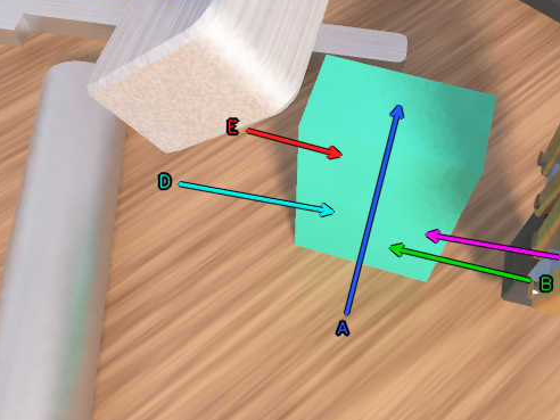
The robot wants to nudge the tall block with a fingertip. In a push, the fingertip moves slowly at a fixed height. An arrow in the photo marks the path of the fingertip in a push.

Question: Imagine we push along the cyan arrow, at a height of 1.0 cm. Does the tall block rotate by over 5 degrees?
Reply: No.
